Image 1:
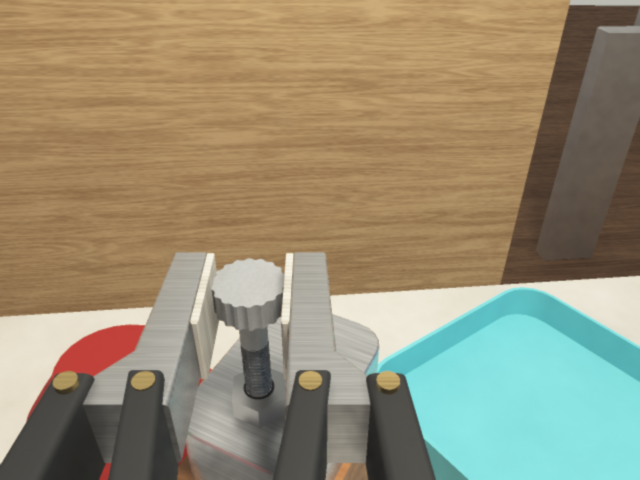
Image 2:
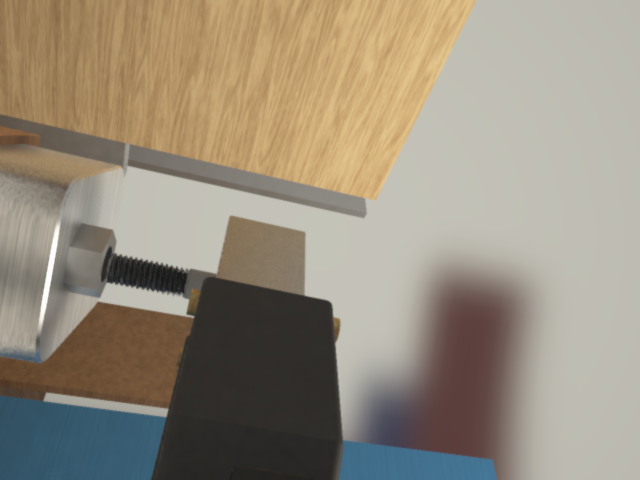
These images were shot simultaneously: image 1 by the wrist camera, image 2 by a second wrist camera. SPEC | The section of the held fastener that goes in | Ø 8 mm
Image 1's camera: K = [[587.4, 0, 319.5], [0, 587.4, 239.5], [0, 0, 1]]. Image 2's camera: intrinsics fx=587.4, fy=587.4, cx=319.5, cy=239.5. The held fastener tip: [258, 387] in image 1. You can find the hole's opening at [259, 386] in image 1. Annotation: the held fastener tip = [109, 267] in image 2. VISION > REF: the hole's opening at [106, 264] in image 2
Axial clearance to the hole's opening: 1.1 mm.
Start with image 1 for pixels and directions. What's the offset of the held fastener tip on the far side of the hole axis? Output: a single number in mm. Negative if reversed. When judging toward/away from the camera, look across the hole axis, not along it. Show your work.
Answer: Image 1: tip at [258, 387], hole at [259, 386]
Image 2: tip at [109, 267], hole at [106, 264]
Let g be the gap along the axis, d the offset away from image 1's camera, and s the offset to the right in image 1
s ≈ -0.1 mm
In image 1 it looks 0.0 mm out along the axis: 0.64 g + 0.77 d = 0.0
In image 2 it looks 1.0 mm out along the axis: 0.98 g + 0.11 d + 0.13 s = 1.0
Solving: g = 1.1 mm, d = -0.9 mm
Answer: -0.9
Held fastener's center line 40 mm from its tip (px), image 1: [249, 283]
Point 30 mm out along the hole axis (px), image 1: [252, 313]
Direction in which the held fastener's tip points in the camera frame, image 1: [0.00, 0.81, 0.59]
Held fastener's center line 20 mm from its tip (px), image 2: [190, 283]
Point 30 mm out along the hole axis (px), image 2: [225, 288]
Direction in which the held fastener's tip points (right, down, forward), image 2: [-0.96, -0.21, -0.16]
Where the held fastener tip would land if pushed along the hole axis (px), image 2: [105, 266]
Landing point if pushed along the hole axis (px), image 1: [258, 389]
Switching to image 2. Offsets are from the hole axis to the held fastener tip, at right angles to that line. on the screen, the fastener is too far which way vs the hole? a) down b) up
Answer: a
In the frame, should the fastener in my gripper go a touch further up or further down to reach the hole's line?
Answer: up
